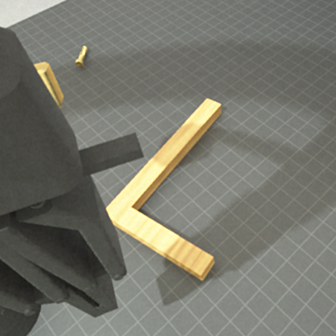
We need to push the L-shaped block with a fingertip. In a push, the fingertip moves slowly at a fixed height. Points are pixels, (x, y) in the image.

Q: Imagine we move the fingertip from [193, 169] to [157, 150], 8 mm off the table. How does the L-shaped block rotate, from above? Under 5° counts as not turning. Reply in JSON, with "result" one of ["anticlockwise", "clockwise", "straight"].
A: {"result": "anticlockwise"}
